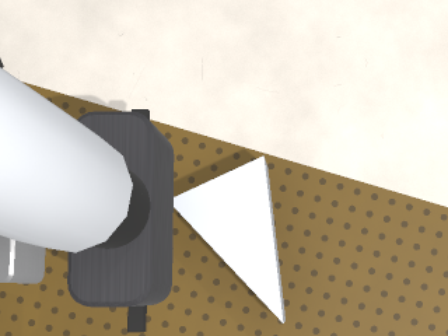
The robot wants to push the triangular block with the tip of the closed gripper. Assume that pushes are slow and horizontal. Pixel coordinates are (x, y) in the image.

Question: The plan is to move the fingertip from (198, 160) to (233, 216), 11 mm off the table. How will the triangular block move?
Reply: It slides along with almost no turn.
